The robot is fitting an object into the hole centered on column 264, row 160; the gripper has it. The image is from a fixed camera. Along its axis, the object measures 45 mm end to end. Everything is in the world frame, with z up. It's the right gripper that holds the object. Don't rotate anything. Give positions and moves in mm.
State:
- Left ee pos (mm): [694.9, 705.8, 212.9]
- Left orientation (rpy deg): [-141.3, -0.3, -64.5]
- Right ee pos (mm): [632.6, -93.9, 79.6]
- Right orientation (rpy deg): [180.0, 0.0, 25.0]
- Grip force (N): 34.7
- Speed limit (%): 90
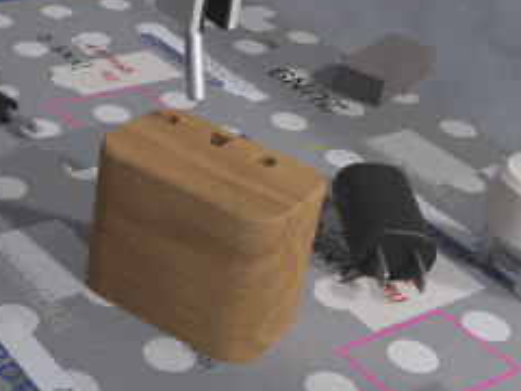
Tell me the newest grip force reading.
34.7 N

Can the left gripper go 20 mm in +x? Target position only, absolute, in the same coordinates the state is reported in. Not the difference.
[714.9, 705.8, 212.9]
